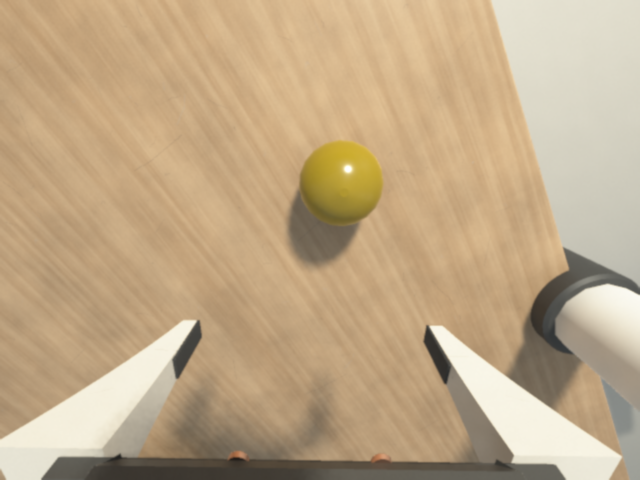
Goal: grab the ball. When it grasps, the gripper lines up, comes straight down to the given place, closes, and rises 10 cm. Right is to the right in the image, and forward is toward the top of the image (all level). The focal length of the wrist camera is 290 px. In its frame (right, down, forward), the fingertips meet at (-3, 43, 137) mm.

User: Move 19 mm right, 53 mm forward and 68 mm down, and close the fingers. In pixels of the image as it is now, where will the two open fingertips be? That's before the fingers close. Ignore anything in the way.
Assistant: (260, 188) and (428, 192)

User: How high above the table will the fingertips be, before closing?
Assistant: 65 mm

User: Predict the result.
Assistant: The fingers miss it, and close on air.

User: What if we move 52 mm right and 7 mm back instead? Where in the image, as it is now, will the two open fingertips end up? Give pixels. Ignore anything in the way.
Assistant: (313, 339) and (531, 344)
